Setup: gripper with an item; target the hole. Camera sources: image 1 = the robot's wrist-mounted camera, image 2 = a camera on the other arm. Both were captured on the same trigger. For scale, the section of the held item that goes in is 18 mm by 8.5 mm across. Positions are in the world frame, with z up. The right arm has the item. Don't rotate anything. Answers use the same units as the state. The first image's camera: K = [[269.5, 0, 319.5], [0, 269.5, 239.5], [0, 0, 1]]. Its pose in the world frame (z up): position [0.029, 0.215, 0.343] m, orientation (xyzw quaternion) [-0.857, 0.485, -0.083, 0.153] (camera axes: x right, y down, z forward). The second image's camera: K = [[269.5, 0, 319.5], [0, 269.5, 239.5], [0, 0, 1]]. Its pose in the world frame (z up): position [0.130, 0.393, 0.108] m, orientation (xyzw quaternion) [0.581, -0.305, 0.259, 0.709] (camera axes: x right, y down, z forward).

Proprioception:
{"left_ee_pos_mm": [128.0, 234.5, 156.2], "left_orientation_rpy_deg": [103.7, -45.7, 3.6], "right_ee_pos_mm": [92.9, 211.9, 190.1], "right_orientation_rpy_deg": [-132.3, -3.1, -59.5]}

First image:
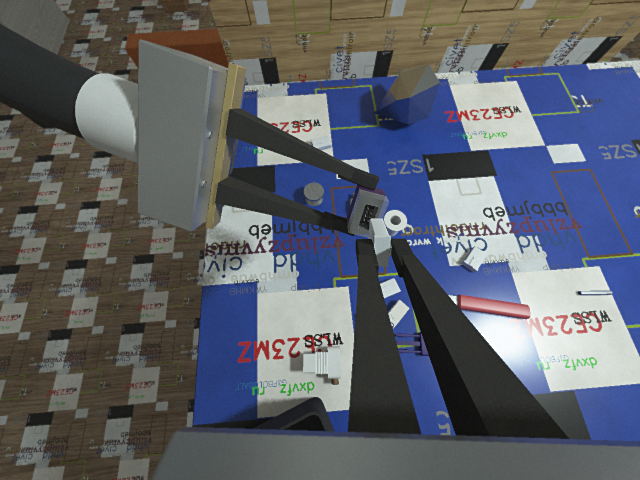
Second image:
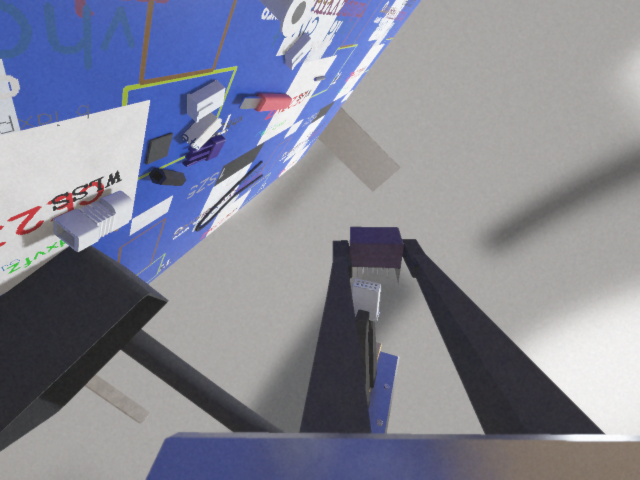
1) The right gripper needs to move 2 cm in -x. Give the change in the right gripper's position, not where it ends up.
[-20.0, 0.0, 0.0]

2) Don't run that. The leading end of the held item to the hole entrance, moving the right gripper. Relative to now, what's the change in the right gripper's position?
[8.9, 9.2, -6.1]
